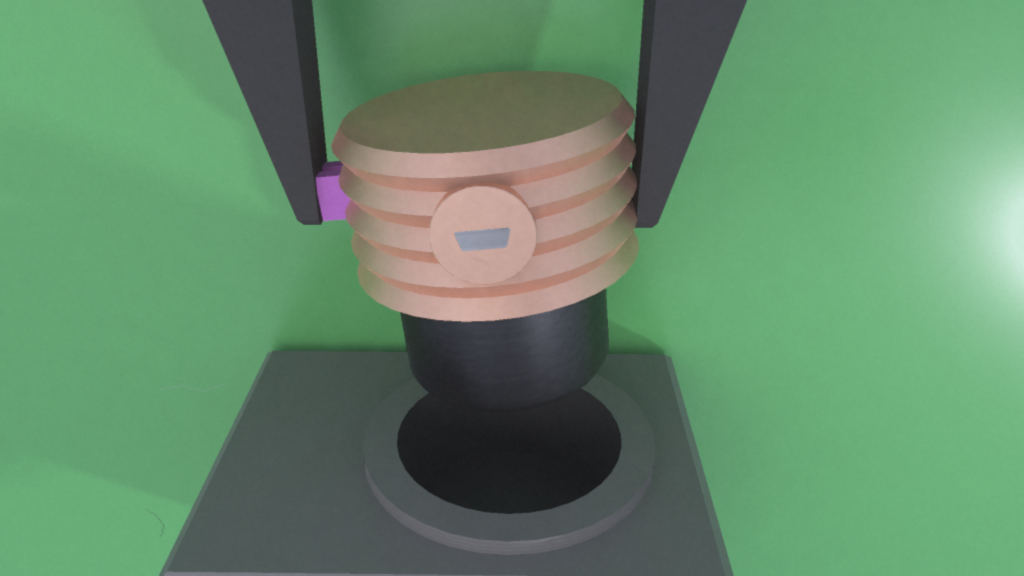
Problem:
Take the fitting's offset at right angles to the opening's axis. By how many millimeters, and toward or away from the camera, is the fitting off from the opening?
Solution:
4.4 mm away from the camera.
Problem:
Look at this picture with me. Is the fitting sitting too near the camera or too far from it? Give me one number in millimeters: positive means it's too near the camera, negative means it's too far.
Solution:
-4.4 mm
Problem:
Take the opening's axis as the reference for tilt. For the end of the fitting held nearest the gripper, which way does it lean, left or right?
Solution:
left
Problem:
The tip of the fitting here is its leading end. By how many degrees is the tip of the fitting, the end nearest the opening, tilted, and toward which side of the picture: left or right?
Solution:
6° to the right
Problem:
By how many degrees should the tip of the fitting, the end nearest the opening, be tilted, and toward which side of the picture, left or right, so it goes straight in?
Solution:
6° to the left
